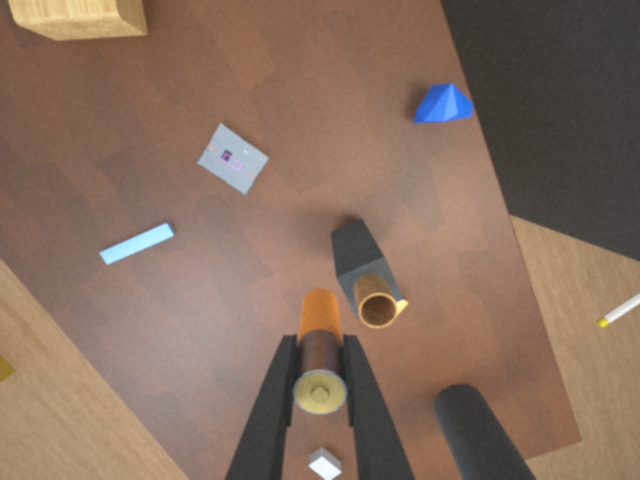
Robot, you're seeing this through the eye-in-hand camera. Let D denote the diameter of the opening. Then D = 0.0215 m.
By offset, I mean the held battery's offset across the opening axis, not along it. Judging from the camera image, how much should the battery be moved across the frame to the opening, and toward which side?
33.9 mm toward the right
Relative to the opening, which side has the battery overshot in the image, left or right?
Left
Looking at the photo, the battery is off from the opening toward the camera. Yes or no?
Yes
